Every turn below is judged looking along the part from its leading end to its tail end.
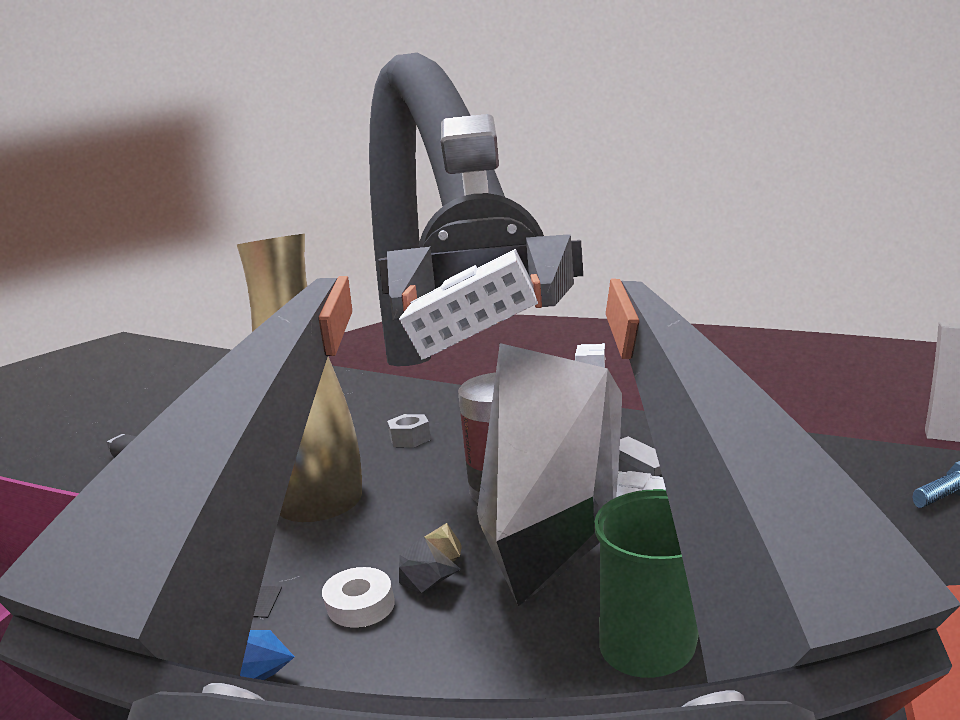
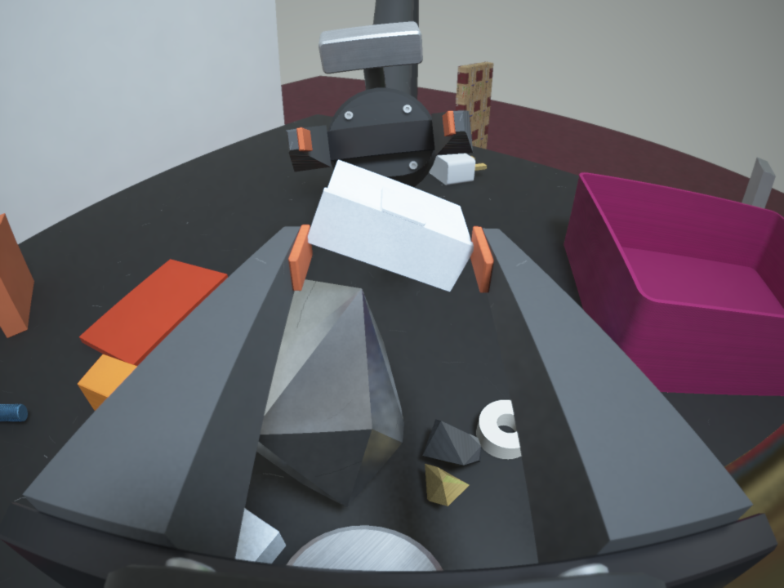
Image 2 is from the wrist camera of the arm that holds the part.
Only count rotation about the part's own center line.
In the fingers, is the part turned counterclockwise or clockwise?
Counterclockwise
